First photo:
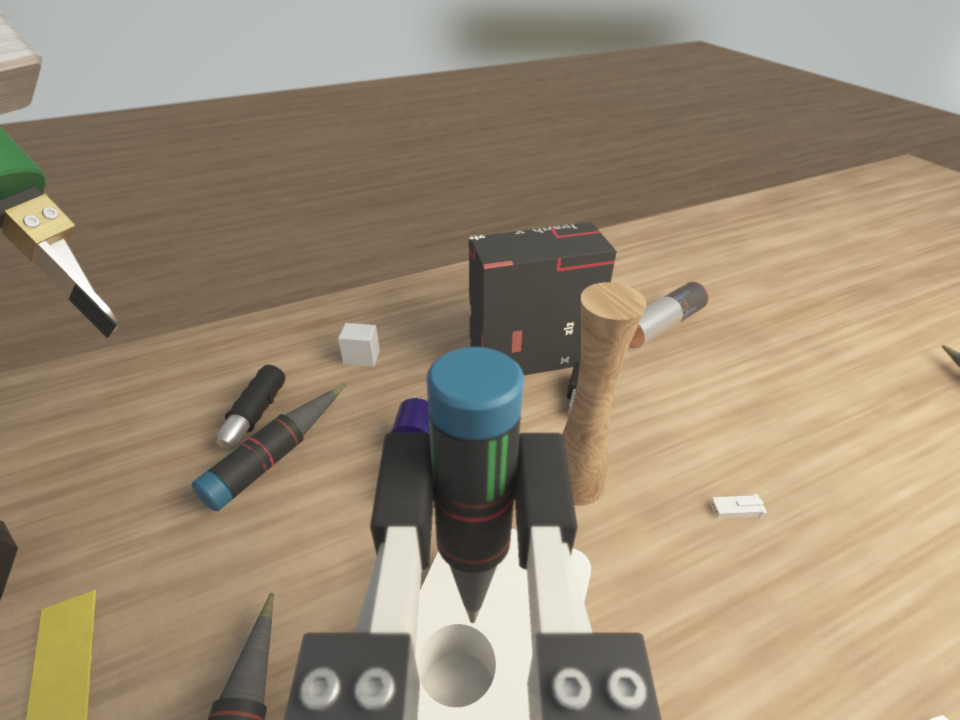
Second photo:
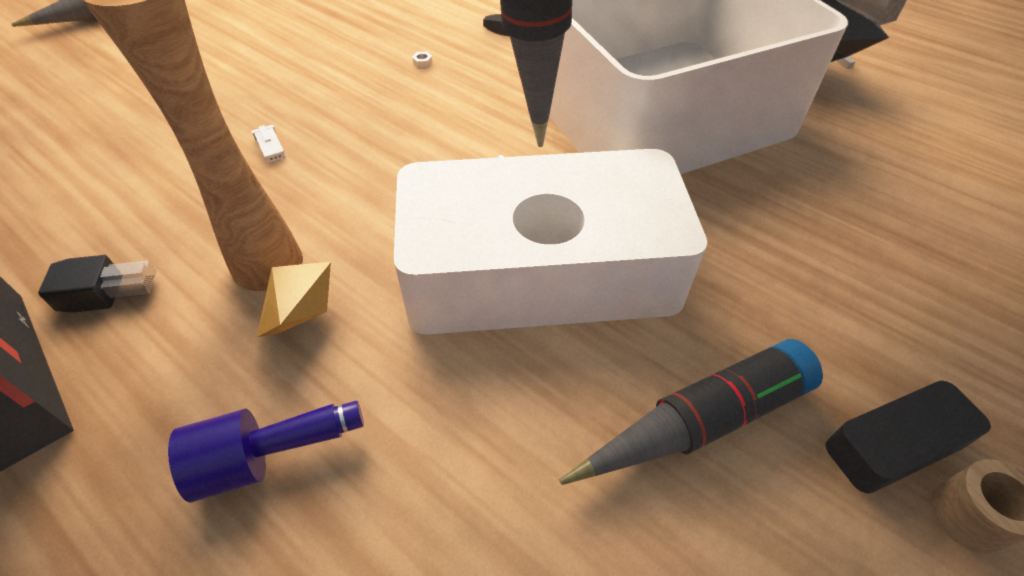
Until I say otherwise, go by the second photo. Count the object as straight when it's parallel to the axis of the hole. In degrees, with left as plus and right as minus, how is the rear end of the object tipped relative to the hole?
+4°

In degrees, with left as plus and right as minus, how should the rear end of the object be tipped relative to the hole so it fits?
-4°

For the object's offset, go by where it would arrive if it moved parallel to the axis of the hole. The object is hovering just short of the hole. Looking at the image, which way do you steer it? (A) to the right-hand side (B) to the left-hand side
A

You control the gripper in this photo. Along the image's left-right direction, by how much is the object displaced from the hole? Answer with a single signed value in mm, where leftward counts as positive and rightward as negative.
+4.2 mm

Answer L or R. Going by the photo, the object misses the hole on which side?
L

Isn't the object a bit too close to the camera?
No

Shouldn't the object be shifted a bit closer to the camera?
Yes

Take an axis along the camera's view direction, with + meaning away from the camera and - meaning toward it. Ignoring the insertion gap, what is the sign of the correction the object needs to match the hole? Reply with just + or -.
-
